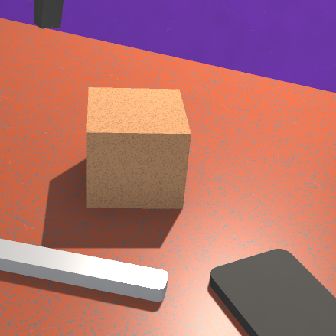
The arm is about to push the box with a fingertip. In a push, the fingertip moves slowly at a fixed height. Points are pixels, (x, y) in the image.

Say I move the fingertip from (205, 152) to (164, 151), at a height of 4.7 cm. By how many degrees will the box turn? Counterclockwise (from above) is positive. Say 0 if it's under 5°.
-12
